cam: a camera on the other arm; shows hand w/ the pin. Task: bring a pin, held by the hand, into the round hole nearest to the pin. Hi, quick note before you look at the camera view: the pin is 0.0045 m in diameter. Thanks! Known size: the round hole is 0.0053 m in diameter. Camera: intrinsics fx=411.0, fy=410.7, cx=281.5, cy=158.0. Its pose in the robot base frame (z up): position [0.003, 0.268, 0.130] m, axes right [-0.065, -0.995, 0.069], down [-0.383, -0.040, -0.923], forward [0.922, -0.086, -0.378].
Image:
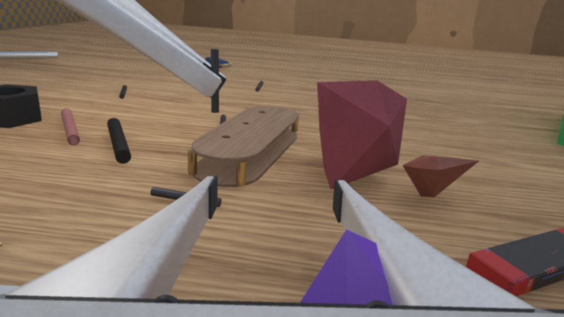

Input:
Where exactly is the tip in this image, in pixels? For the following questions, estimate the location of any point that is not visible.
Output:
[215, 112]
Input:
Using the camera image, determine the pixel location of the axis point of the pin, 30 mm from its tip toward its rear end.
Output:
[214, 58]
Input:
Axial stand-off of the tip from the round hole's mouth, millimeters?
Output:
14.3 mm
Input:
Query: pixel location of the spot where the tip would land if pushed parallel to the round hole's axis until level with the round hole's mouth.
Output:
[214, 135]
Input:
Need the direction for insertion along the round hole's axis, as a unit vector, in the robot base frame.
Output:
[0.00, 0.00, -1.00]
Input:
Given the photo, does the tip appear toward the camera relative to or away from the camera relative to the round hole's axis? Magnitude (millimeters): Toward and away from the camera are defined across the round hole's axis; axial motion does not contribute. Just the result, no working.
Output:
Away, 2.0 mm
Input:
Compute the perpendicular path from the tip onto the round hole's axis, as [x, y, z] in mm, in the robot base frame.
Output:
[-1.6, -6.7, 0.0]
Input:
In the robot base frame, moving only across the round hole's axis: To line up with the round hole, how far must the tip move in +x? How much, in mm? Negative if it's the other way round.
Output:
-1.6
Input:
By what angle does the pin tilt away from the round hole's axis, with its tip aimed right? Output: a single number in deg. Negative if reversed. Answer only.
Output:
1
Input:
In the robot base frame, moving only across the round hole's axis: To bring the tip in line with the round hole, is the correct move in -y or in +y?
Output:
-y
